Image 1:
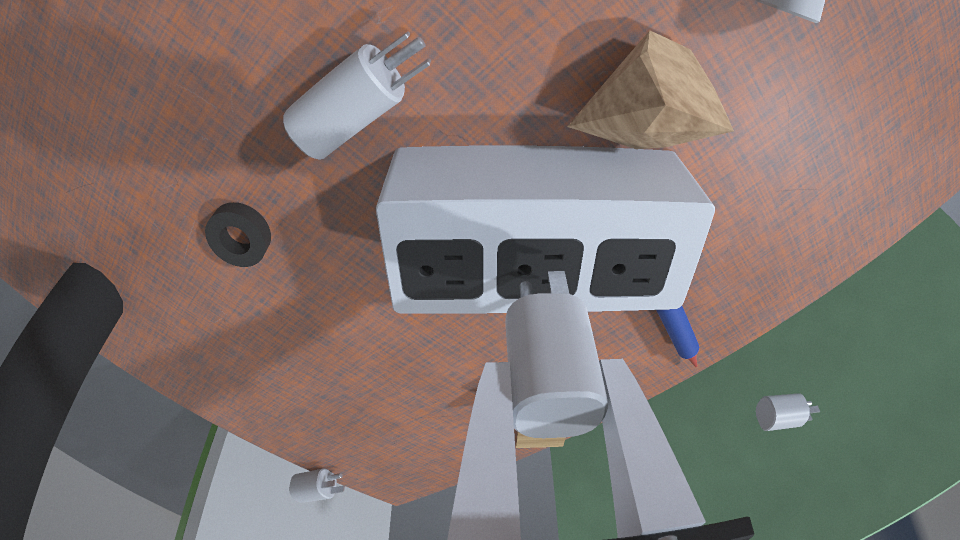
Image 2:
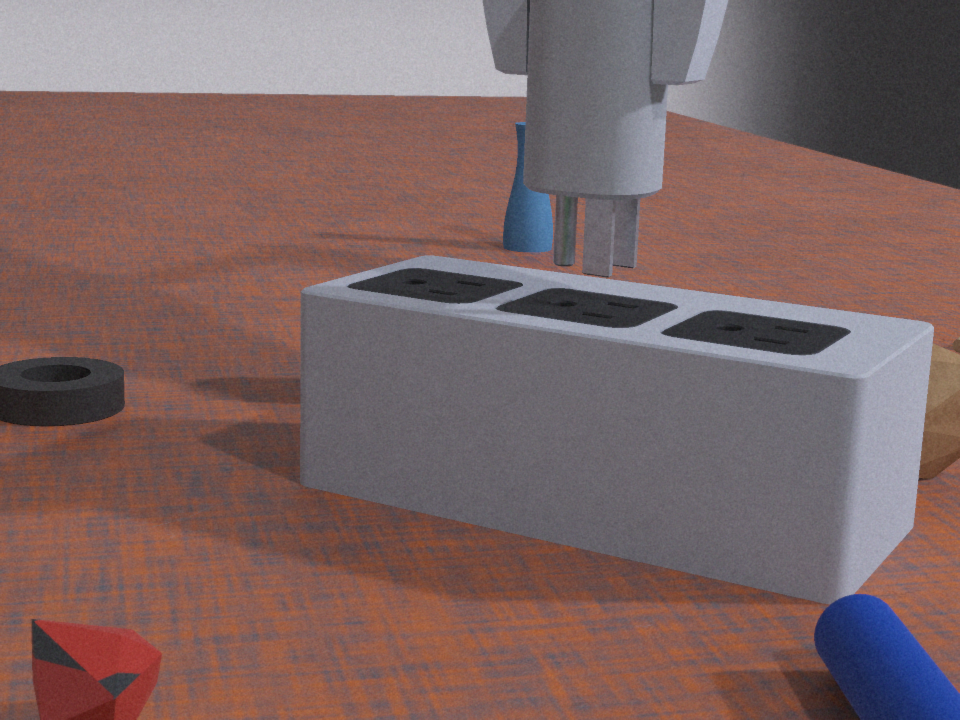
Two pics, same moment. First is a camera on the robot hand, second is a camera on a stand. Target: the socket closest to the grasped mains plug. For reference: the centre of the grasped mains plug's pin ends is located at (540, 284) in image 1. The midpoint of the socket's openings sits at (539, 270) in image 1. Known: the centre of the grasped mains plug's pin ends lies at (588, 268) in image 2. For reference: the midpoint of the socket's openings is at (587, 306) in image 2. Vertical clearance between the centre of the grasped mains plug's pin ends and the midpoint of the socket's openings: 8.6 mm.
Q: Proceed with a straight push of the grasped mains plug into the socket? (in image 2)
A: Yes. It's lined up and straight, so guide it straight in.
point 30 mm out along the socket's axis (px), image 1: (547, 326)
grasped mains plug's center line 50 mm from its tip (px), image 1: (556, 394)
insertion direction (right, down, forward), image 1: [-0.01, -0.64, 0.76]
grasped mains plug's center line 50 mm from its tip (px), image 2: (599, 32)
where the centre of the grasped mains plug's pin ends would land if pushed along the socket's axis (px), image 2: (586, 306)
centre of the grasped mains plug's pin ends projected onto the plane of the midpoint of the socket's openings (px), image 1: (538, 270)
